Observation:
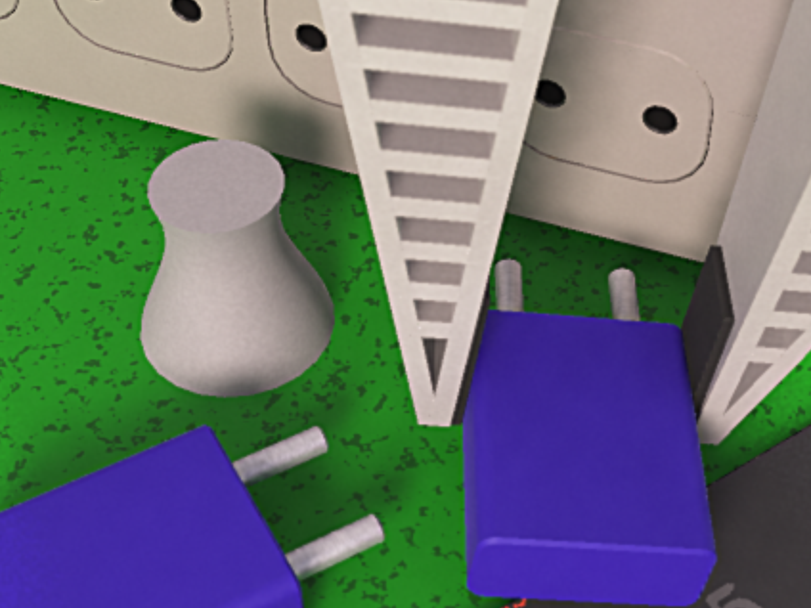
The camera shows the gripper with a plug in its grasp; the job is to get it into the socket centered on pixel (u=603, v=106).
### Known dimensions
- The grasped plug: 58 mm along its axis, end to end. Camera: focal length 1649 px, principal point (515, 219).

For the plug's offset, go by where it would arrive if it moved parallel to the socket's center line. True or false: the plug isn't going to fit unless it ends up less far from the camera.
True

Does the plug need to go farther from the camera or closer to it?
Closer to the camera, by 19.4 mm.

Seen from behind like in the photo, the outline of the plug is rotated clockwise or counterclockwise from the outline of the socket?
clockwise

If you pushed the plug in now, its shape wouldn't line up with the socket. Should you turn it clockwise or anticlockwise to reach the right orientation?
Turn it anticlockwise.

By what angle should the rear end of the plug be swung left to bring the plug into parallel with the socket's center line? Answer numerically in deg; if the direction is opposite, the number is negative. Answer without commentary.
21

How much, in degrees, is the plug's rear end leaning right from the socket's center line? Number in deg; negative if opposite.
21

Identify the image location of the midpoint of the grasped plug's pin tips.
(564, 271)

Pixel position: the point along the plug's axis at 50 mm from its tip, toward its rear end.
(587, 526)

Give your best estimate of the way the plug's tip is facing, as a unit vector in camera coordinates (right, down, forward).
[-0.04, -0.71, 0.70]

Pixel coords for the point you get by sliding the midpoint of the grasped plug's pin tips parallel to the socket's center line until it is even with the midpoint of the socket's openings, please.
(598, 195)

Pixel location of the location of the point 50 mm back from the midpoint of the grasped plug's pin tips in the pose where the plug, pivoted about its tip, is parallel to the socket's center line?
(457, 508)
